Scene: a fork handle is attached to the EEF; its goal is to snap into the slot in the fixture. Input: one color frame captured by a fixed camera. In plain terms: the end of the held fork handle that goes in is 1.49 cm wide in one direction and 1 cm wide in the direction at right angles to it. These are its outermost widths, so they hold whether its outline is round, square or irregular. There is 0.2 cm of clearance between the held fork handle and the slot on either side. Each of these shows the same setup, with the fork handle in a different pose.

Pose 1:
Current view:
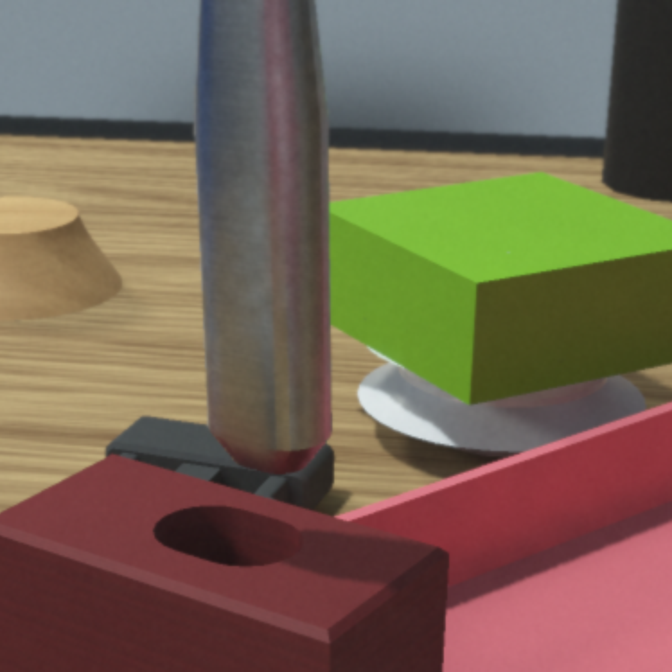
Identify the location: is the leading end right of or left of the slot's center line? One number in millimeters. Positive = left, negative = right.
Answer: -5.0
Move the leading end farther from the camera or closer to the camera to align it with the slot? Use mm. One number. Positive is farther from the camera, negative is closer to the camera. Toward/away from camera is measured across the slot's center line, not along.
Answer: 3.3
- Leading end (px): x=270, y=460
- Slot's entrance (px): x=228, y=535
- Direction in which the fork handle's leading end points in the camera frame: [0.04, 0.89, 0.45]

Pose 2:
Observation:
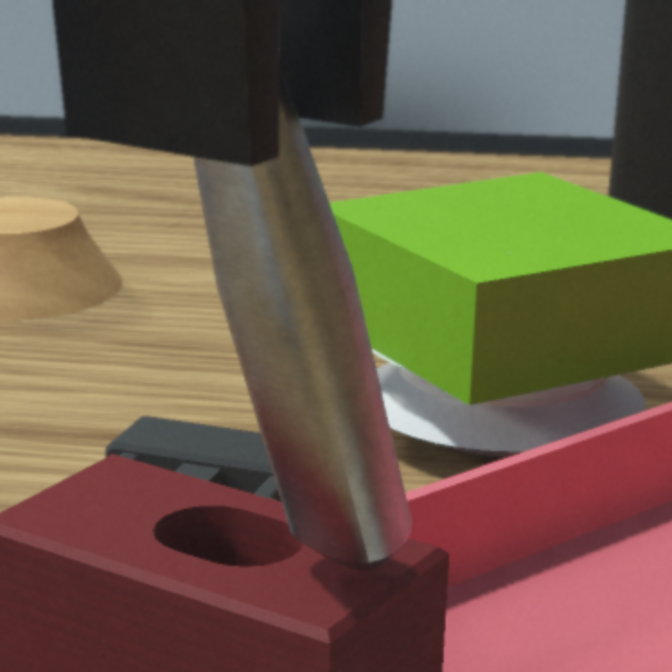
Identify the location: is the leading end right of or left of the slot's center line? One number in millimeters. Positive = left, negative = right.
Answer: -15.0
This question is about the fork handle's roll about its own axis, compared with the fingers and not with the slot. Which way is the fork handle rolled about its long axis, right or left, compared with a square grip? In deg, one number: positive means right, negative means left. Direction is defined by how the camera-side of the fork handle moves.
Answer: -5
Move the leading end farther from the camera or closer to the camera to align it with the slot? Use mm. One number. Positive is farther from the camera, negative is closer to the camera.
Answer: 8.6
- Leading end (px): x=356, y=547
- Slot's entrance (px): x=228, y=535
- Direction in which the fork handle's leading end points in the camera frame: [0.24, 0.68, 0.70]

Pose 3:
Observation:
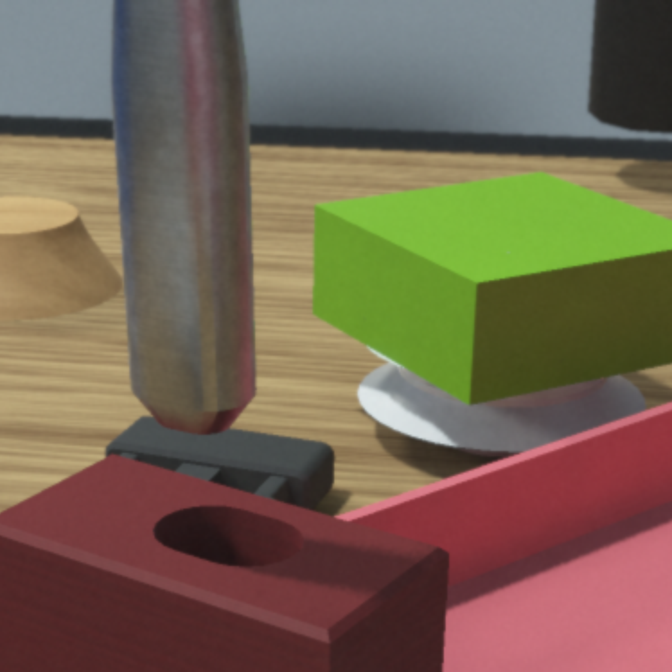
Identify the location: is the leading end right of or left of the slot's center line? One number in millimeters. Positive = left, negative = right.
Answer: 3.8
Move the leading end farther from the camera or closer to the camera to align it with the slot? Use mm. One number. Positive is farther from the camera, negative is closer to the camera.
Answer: 2.5
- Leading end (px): x=194, y=421
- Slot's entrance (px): x=228, y=535
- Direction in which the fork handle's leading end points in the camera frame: [0.03, 0.87, 0.49]

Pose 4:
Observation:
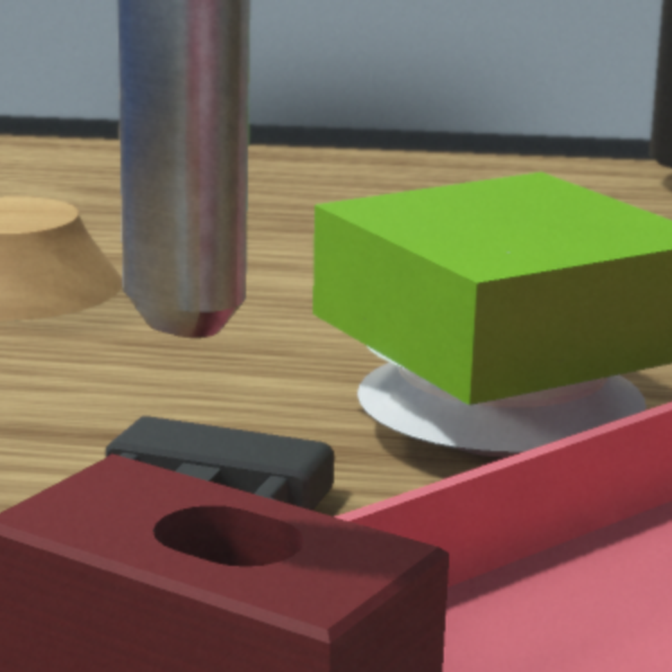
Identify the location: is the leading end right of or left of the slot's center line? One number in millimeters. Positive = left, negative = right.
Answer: 4.9
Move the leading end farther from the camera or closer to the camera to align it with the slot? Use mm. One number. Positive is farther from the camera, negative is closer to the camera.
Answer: -0.8
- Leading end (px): x=184, y=326
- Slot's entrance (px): x=228, y=535
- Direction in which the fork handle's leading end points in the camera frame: [-0.01, 0.89, 0.45]

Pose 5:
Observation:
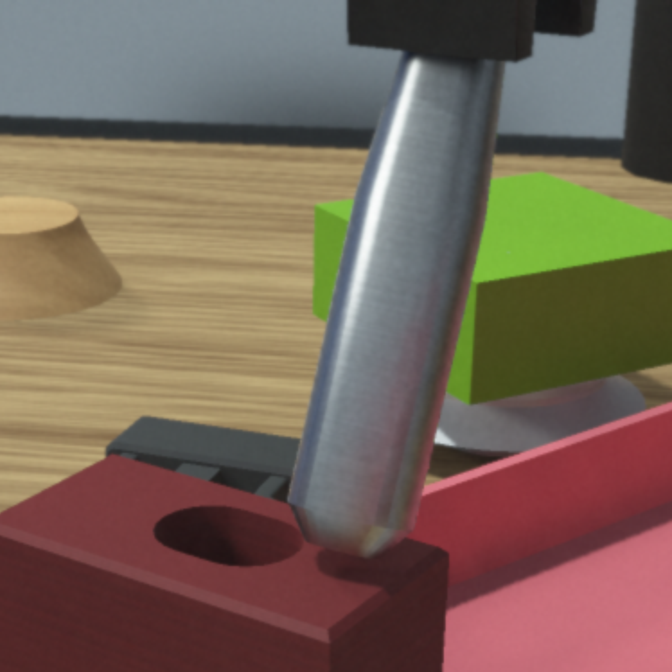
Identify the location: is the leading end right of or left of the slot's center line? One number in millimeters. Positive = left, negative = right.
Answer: -13.4
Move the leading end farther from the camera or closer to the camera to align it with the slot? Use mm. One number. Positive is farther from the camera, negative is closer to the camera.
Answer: 8.7
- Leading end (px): x=342, y=549
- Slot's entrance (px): x=228, y=535
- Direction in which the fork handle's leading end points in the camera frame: [-0.21, 0.97, 0.14]

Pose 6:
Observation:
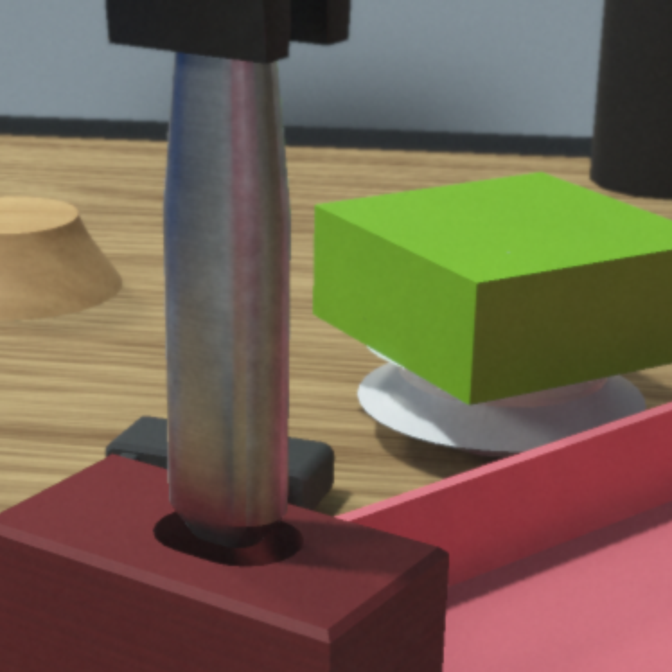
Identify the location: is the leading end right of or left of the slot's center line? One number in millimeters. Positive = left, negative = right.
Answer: 0.0
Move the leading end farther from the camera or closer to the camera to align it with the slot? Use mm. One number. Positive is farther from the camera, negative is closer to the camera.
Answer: 0.0
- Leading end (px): x=228, y=533
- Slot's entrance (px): x=228, y=535
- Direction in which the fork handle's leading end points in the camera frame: [0.01, 0.90, 0.45]

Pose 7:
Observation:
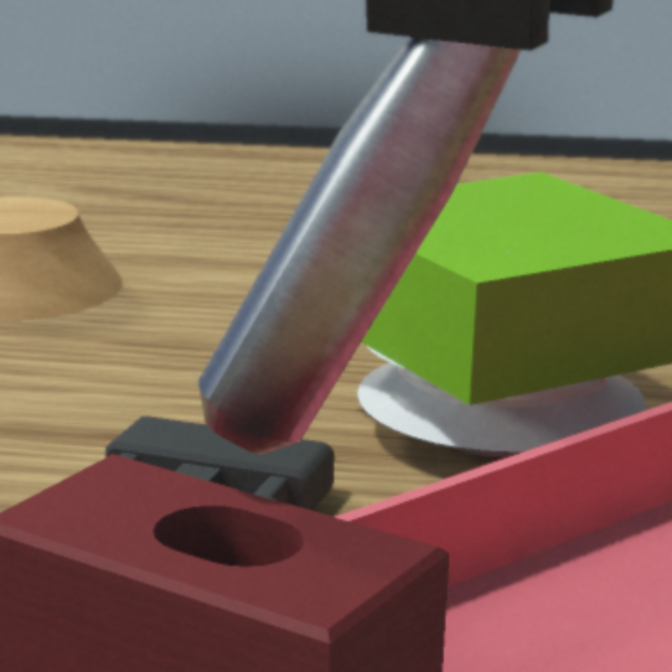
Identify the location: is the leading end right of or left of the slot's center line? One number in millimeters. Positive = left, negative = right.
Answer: -1.0
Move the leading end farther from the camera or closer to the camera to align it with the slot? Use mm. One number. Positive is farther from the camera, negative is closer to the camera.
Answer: -14.8
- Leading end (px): x=235, y=434
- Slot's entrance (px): x=228, y=535
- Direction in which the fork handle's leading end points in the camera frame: [-0.47, 0.76, 0.45]
